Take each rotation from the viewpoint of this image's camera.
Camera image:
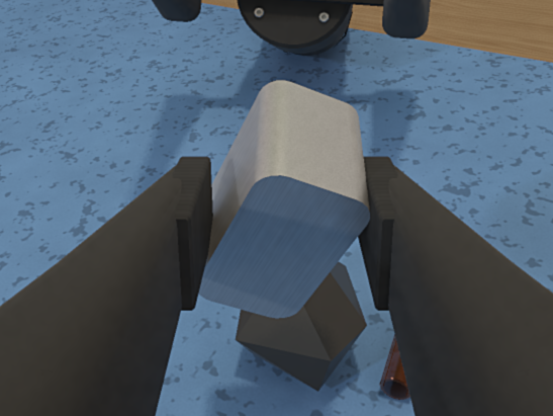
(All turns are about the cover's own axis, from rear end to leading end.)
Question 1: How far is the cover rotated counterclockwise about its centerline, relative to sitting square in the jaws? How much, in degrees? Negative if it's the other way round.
-24
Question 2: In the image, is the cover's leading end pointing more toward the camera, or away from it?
away
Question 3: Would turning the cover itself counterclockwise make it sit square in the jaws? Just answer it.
yes
